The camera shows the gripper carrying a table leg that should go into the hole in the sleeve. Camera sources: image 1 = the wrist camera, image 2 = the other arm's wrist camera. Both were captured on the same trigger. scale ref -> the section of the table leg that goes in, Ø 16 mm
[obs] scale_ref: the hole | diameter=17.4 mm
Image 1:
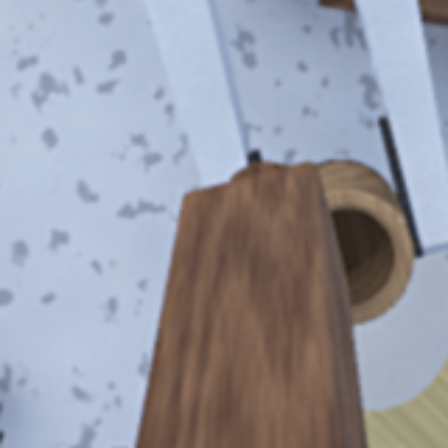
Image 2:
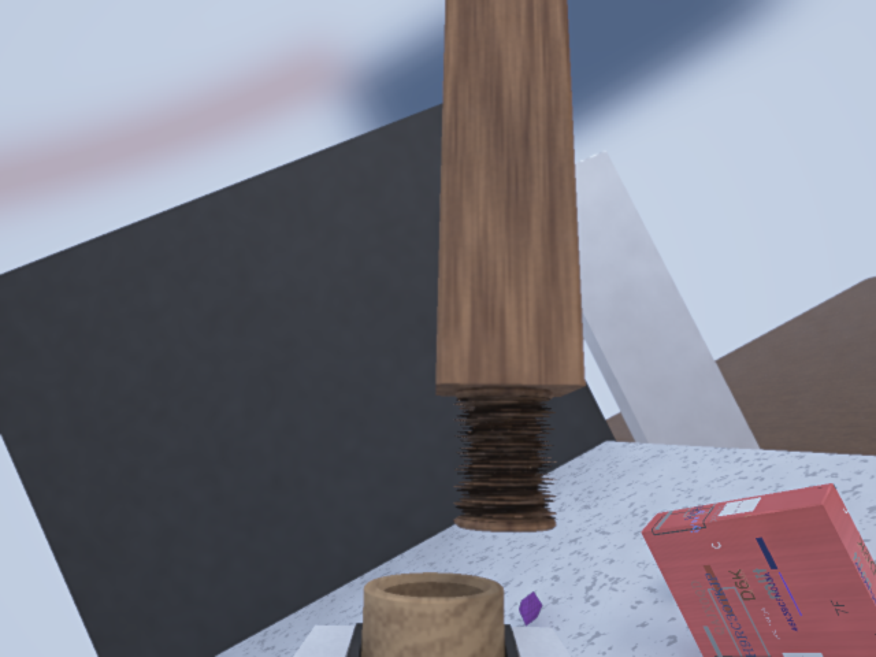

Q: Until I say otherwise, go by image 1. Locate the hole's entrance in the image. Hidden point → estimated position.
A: [346, 259]

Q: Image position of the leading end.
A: [265, 206]

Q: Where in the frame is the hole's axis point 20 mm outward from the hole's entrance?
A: [353, 299]

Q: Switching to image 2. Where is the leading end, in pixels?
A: [505, 526]

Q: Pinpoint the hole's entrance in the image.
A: [433, 584]

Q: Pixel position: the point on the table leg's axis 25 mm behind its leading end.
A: [503, 362]

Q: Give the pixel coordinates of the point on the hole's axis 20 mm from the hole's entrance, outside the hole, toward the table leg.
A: [435, 465]

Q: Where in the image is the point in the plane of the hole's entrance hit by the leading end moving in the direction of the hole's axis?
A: [505, 607]

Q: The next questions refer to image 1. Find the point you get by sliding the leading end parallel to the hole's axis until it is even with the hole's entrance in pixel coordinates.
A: [266, 188]

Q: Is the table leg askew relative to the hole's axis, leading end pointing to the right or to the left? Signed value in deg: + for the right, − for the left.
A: 0

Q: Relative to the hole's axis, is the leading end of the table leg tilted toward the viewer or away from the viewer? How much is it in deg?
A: 0°

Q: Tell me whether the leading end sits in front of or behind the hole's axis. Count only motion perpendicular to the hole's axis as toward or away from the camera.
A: in front

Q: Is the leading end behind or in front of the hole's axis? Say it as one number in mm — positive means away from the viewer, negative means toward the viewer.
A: -13.8

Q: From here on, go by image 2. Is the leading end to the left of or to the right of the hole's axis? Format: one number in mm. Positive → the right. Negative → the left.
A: 11.4
